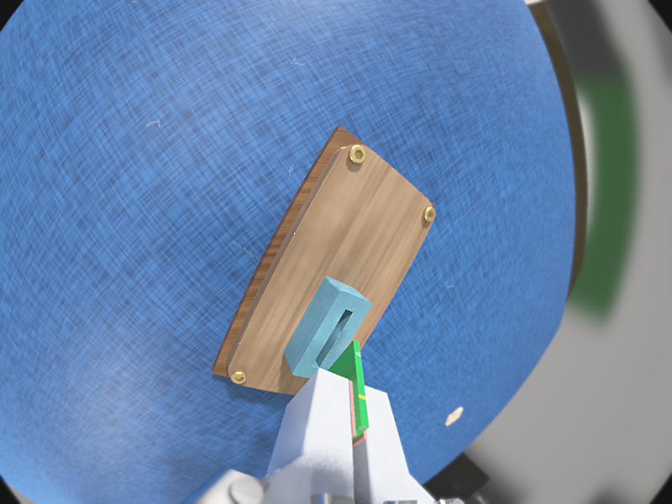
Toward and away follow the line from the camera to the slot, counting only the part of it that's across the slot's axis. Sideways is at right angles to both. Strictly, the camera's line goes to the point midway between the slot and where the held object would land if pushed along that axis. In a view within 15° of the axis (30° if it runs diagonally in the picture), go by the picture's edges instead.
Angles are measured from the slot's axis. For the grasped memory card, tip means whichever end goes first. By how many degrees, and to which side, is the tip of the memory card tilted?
22° to the right

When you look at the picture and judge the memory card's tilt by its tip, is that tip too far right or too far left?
The tip is too far right.

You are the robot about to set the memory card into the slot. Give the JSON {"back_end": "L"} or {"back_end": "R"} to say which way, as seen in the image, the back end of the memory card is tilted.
{"back_end": "L"}

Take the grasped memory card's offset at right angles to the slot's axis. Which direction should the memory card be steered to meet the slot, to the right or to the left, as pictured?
It should be steered to the right.

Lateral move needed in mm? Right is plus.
3.6 mm

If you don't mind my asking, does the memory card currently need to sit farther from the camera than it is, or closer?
closer

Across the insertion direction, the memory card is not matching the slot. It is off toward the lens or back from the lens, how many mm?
Back from the lens, 1.5 mm.

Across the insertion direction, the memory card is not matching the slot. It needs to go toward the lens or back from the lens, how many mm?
Toward the lens, 1.5 mm.
